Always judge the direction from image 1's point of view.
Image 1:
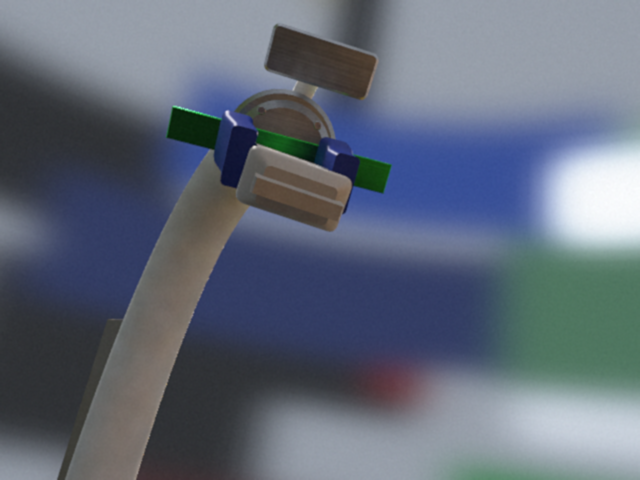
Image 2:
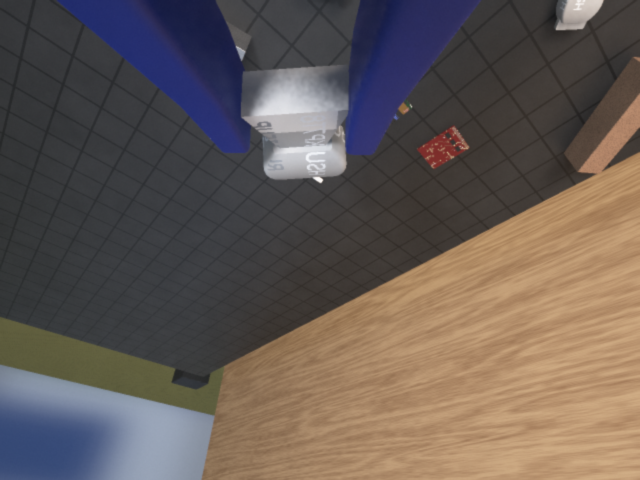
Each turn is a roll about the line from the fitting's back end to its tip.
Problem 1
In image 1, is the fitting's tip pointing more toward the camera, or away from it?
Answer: Toward

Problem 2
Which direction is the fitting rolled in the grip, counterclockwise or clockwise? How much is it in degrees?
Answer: Clockwise, 5°
